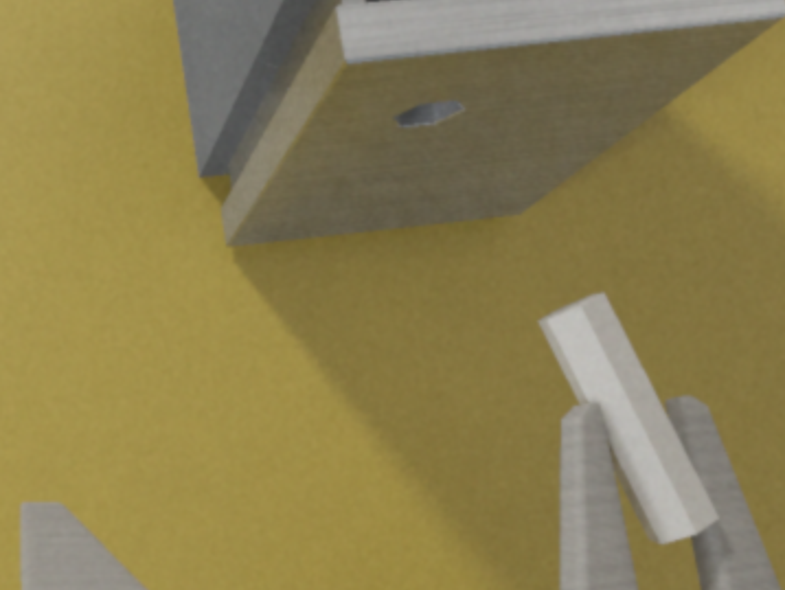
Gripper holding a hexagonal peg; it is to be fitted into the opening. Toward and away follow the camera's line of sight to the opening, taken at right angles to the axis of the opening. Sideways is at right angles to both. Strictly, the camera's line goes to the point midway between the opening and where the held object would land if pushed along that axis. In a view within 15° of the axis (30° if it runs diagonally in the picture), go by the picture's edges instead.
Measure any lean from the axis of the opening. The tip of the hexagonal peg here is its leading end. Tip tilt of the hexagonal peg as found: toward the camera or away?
As found, the tip is tilted 14° toward the camera.
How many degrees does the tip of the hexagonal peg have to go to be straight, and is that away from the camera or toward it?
14°, away from the camera
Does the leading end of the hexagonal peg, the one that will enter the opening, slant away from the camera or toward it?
toward
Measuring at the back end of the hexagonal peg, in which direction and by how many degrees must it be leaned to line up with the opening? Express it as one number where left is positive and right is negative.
+15°
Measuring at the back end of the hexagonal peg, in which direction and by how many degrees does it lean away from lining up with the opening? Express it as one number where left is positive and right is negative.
-15°
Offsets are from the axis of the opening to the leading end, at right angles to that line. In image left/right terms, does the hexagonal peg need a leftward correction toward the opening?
Yes
